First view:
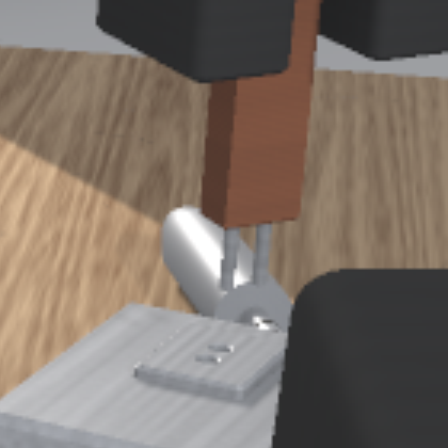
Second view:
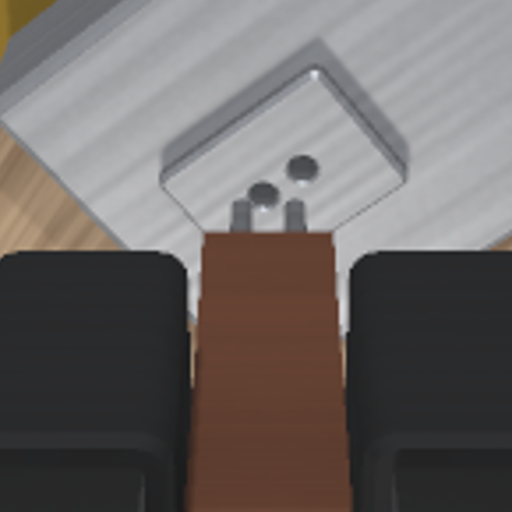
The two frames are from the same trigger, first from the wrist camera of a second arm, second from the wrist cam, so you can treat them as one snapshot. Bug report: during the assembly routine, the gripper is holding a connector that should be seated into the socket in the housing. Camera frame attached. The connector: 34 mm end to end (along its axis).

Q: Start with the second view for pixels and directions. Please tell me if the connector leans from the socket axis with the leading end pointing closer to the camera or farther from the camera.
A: farther
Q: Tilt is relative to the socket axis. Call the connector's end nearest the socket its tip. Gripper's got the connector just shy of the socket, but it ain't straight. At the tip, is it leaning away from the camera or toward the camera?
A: Away
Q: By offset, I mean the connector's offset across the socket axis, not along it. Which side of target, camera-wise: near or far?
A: Near.
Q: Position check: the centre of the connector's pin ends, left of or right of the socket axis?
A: left
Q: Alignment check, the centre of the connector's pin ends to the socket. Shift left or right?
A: right
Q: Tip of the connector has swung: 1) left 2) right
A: 1
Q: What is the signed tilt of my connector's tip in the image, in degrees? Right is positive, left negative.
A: -2°
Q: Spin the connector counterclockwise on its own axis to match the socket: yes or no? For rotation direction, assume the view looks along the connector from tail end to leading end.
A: yes
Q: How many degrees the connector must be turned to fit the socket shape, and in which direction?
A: 39° counterclockwise
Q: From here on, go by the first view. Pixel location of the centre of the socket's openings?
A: (214, 353)
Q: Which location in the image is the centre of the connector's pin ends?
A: (242, 285)
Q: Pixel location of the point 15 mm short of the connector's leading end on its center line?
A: (256, 133)
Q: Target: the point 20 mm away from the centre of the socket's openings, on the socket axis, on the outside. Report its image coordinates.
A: (234, 152)
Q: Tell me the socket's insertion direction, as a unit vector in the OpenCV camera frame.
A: [-0.02, 0.92, 0.39]
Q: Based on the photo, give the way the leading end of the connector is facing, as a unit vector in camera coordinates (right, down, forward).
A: [0.00, 0.90, 0.43]
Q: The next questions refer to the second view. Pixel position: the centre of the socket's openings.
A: (282, 183)
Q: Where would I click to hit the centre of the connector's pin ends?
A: (268, 207)
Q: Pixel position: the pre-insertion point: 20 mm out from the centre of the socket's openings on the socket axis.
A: (274, 347)
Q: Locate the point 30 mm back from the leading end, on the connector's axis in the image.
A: (268, 494)
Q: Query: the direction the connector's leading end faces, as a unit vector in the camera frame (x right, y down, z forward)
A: [0.00, -0.56, 0.83]
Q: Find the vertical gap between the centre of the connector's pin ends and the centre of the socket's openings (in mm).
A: 7.6 mm
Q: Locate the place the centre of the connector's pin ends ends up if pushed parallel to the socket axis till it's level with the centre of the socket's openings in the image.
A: (271, 151)
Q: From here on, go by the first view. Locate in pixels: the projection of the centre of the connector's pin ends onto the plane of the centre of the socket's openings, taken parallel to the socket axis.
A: (235, 361)
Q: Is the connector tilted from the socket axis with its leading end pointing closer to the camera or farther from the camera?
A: farther
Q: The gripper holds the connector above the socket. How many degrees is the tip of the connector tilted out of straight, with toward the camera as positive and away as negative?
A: -3°
